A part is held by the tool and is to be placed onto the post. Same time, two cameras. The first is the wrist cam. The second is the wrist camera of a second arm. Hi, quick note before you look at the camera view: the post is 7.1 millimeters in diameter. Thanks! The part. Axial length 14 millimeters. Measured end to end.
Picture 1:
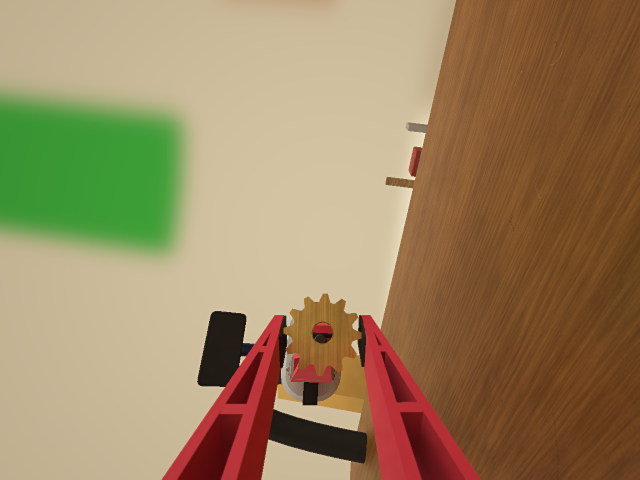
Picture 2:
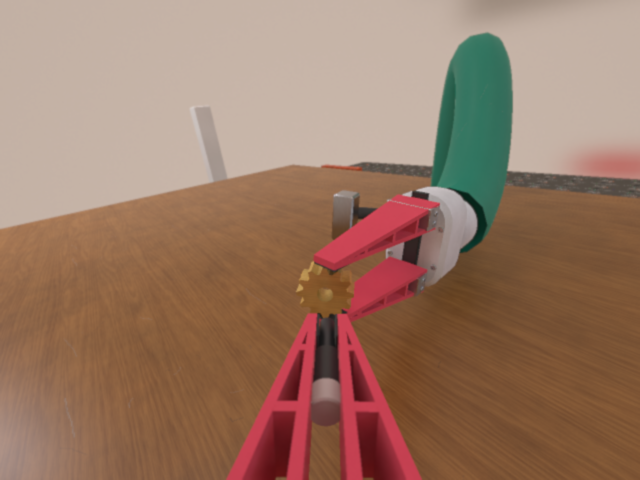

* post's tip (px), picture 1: (320, 340)
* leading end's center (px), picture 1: (322, 333)
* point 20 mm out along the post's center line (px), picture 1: (322, 337)
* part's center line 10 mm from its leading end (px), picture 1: (322, 333)
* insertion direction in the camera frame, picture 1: [-0.09, 0.39, 0.91]
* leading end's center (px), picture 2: (324, 294)
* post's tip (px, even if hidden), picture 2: (327, 323)
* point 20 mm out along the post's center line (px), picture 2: (327, 302)
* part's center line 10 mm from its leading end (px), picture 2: (326, 285)
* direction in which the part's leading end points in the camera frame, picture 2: [-0.09, 0.35, -0.93]
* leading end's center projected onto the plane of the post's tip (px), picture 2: (323, 322)
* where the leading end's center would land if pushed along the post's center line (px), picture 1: (319, 337)
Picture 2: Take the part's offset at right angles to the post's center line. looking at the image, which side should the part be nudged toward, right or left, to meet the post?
right
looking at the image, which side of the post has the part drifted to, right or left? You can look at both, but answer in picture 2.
left
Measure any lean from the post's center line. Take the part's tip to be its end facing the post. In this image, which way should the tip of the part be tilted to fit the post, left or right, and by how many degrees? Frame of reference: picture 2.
Right, 5.4 degrees
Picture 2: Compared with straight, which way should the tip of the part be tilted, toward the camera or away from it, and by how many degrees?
Toward the camera, 3.4°
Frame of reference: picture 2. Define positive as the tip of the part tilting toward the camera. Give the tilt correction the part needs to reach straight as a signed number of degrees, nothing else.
3.4
